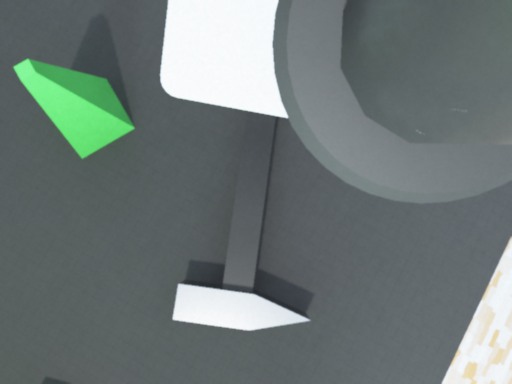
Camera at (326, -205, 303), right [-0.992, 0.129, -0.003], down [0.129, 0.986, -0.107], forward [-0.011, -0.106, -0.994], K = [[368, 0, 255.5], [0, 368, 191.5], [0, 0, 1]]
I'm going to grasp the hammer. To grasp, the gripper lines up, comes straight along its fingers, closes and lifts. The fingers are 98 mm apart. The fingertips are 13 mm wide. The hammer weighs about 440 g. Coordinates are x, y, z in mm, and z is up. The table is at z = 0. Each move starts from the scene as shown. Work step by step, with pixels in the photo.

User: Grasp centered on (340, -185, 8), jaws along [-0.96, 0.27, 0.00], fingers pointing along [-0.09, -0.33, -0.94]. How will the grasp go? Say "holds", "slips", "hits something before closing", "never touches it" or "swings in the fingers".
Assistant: Open fingertips: (181, 250) and (303, 268)
Their height above the table: 8 mm
Way in: clear.
The fingers overlap it by 14 mm from their tips.
Width at the pads: 22 mm
Once gripped, the pads press on it head-on.
Weight: about 440 g
Center of mass: (233, 291)
The pads can hold that.
Answer: holds

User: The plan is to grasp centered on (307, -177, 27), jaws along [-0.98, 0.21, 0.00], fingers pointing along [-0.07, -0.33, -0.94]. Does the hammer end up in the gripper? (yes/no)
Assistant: Open fingertips: (221, 260) and (354, 271)
Their height above the table: 27 mm
Way in: clear.
Between the pads: nothing. They close 6 mm short of it.
Answer: no

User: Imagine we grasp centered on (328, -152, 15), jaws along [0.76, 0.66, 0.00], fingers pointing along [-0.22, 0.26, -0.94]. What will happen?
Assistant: Open fingertips: (220, 350) and (305, 251)
Their height above the table: 15 mm
Way in: clear.
The fingers overlap it by 13 mm from their tips.
Width at the pads: 33 mm
Once gripped, the pads press on it about 10° from head-on.
Weight: about 440 g
Center of mass: (233, 291)
The pads can hold that.
Answer: It's held firmly, and lifts cleanly.
